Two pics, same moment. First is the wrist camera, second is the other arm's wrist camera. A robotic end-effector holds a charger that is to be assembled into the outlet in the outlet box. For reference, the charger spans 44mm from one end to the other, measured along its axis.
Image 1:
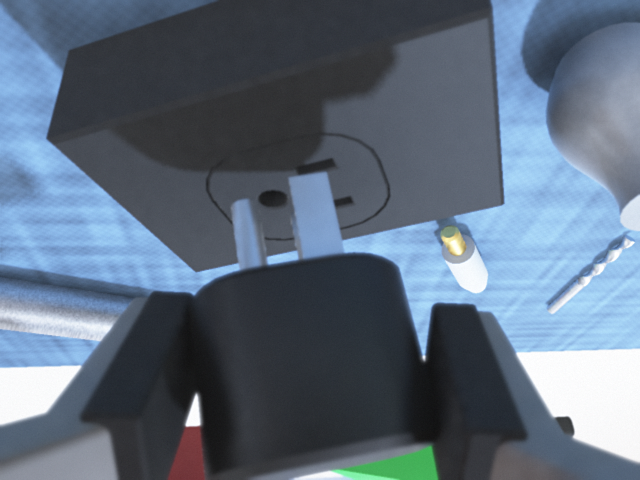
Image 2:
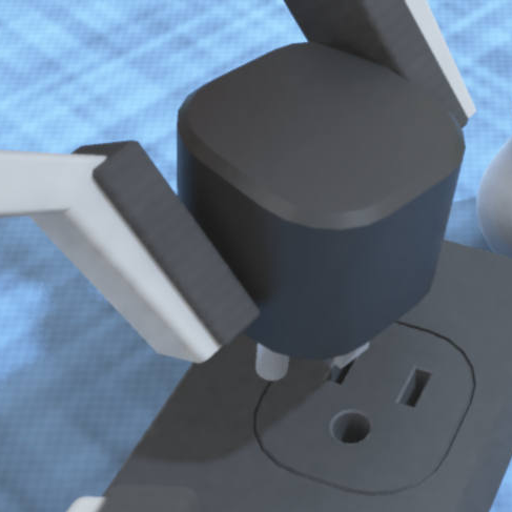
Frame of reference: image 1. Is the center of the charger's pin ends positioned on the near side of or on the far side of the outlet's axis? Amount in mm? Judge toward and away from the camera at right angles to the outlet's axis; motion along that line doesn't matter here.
10 mm to the near side
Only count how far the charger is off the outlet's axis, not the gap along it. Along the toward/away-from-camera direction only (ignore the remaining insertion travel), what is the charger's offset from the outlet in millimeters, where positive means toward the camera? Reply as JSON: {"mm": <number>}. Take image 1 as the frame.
{"mm": 10}
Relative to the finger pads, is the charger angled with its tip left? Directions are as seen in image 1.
Yes
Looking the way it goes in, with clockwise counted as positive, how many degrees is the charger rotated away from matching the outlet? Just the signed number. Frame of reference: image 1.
+18
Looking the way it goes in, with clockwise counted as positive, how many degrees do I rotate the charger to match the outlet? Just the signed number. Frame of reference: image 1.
-18
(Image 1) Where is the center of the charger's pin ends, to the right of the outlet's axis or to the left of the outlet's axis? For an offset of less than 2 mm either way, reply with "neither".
Left
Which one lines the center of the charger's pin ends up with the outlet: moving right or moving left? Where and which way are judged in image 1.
Right
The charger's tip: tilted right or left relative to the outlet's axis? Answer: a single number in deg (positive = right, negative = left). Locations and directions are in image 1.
-7
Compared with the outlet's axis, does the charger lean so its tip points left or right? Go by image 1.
Left
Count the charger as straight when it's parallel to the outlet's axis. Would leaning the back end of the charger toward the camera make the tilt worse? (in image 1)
No
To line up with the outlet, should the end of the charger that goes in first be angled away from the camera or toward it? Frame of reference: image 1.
away
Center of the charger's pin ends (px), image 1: (278, 198)
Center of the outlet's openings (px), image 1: (300, 193)
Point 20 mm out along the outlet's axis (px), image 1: (305, 283)
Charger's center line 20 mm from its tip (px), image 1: (297, 306)
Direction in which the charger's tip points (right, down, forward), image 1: [-0.19, -0.89, 0.41]
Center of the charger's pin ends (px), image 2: (298, 350)
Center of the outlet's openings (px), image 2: (366, 398)
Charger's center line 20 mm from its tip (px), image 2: (309, 259)
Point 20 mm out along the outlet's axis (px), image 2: (359, 315)
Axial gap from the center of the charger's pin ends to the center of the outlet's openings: 8 mm
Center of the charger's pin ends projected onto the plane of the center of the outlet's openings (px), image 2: (303, 383)
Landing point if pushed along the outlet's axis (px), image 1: (277, 162)
